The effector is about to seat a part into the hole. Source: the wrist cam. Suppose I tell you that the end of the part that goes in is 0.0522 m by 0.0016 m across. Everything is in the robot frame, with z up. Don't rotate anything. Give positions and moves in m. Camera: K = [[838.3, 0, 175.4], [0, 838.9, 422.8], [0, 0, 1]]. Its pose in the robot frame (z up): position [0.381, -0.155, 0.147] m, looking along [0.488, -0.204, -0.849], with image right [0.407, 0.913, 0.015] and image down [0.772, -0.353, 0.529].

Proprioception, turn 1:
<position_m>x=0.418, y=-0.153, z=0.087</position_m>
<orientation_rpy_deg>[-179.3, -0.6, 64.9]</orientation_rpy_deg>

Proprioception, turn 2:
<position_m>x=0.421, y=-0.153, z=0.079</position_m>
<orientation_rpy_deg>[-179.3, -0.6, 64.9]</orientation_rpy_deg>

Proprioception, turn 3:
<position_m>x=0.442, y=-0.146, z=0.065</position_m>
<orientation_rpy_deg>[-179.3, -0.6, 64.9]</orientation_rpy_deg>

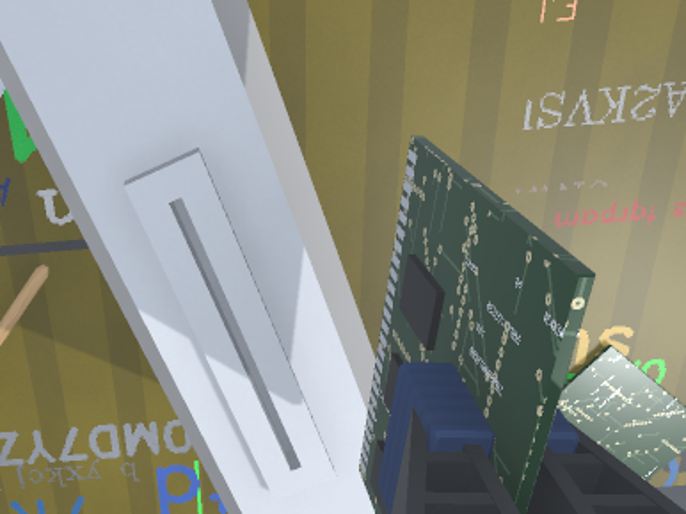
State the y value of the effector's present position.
-0.146 m
